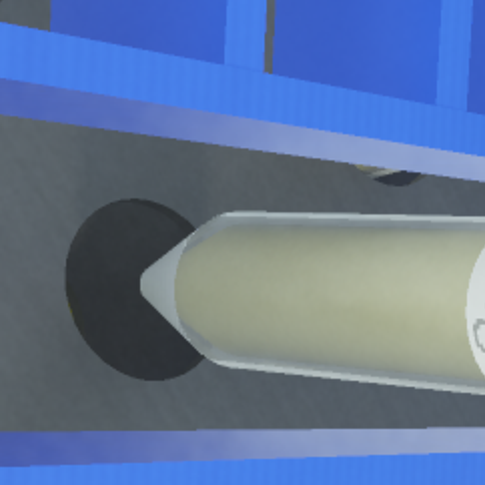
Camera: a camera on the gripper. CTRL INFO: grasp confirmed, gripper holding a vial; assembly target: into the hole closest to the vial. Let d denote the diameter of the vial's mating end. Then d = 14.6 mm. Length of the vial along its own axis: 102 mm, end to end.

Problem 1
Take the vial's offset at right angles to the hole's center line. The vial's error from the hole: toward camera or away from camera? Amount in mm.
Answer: Toward camera, 1 mm.
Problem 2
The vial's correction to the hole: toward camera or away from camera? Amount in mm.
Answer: Away from camera, 1 mm.
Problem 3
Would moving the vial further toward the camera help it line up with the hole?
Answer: No
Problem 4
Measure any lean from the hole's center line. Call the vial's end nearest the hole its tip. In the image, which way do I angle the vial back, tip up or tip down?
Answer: Tip down
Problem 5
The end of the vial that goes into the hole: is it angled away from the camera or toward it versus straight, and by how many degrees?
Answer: Away from the camera, 3°
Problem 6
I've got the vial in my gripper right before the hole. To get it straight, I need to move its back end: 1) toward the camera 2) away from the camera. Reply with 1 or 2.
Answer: 2
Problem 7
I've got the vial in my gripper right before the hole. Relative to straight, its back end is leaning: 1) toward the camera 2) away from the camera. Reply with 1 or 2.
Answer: 1
